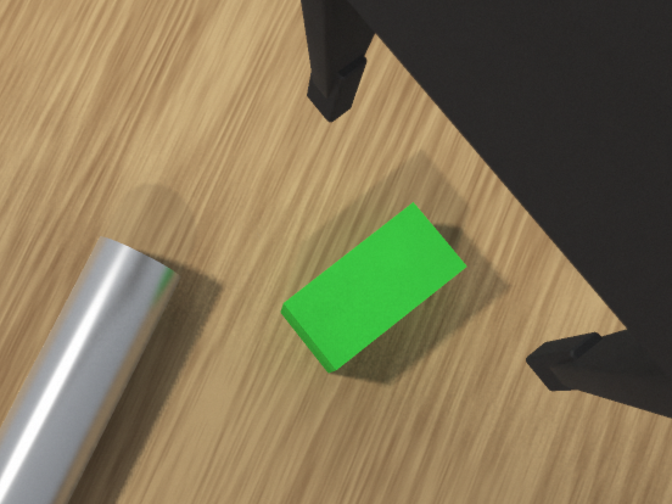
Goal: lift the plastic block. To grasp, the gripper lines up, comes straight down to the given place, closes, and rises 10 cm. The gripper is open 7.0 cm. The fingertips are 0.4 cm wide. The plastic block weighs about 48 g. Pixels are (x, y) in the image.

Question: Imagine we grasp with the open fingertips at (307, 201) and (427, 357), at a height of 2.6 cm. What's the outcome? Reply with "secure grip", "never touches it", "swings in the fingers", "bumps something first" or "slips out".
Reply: secure grip
